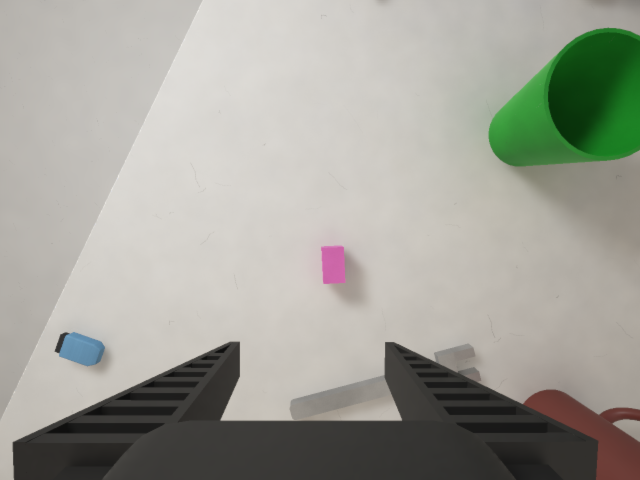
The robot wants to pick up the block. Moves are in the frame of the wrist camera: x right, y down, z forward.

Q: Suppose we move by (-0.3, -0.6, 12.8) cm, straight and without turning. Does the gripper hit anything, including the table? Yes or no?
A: No
